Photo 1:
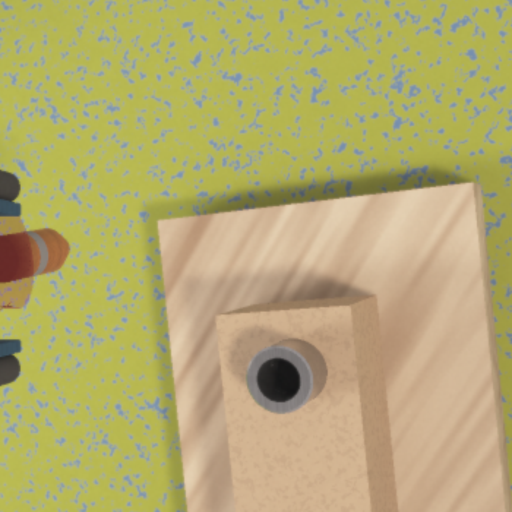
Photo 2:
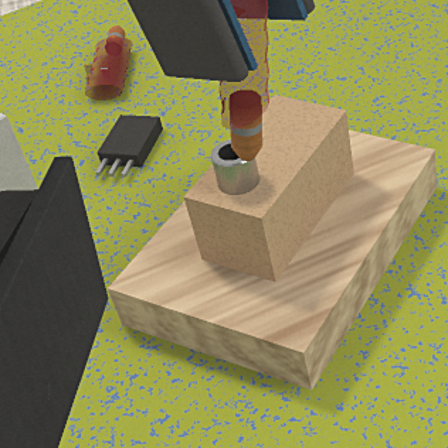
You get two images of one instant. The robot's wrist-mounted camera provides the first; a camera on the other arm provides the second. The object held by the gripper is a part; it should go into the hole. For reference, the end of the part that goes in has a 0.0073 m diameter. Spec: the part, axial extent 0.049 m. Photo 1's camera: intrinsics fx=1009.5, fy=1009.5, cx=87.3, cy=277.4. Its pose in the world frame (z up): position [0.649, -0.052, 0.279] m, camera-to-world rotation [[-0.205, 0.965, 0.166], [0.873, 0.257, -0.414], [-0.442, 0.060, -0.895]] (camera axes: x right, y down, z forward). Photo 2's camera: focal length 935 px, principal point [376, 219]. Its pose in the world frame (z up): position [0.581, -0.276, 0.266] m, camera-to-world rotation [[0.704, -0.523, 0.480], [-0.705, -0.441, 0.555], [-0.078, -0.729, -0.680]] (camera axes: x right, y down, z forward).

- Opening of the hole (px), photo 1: [278, 380]
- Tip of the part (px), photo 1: [60, 247]
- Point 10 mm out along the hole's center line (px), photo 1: [262, 389]
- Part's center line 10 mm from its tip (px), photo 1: [24, 254]
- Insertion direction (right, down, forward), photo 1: [0.44, -0.06, 0.90]
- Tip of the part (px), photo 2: [247, 156]
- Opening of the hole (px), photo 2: [231, 151]
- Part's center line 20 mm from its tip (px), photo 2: [244, 85]
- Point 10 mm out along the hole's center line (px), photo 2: [225, 123]
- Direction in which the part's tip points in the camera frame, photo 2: [-0.07, 0.73, 0.68]
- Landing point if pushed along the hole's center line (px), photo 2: [265, 237]
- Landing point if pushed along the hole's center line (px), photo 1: [126, 243]
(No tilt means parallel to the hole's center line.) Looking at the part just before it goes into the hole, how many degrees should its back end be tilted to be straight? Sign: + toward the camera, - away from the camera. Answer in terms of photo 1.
+8°
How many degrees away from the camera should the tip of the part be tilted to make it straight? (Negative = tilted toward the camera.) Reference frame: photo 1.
8°
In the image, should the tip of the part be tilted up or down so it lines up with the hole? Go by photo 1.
down
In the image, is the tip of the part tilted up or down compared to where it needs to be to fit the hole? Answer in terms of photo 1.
up
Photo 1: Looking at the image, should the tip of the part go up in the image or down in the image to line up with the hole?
Down
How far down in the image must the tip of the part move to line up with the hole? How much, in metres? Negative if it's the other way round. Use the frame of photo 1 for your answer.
0.0313
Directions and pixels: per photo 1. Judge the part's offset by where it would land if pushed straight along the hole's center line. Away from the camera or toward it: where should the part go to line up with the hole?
Toward it
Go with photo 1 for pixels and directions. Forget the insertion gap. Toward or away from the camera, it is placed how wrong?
Too far away from the camera
